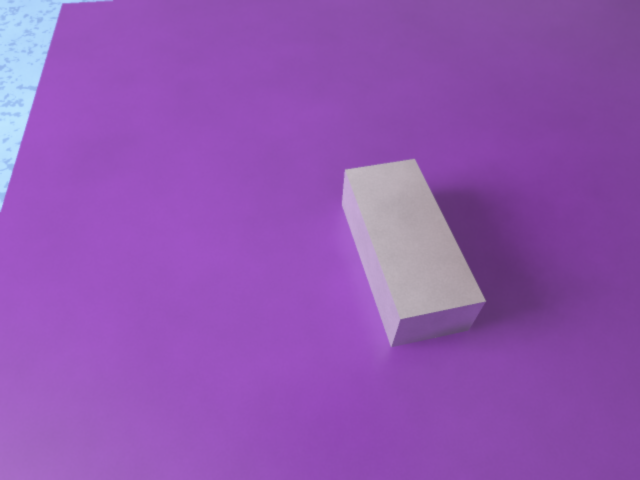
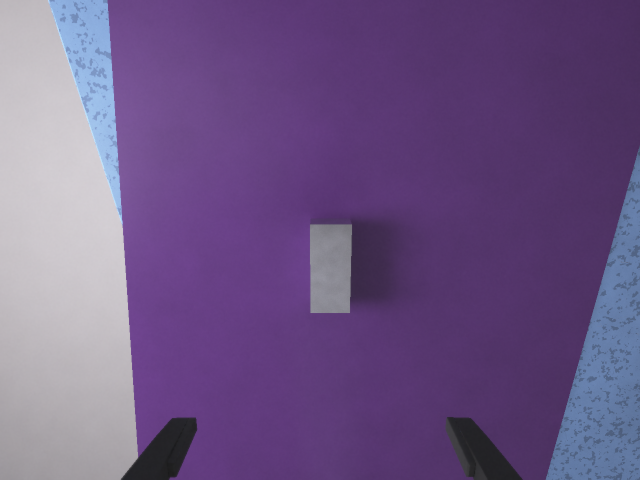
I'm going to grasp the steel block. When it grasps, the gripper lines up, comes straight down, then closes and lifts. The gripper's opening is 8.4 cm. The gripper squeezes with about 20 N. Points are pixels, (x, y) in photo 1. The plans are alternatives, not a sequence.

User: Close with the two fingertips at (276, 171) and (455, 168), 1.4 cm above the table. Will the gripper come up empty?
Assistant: Yes

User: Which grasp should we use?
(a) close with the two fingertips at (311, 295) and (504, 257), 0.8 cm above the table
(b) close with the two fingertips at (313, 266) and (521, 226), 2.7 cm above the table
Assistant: (a)

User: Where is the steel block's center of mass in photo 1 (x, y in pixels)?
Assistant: (403, 246)

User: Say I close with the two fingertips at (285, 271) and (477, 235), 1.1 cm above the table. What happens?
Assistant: It's held firmly, and lifts cleanly.

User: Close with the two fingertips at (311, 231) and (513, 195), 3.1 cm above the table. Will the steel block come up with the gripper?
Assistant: No.

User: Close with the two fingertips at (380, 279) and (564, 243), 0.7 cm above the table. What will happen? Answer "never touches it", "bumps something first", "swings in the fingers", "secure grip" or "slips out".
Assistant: bumps something first
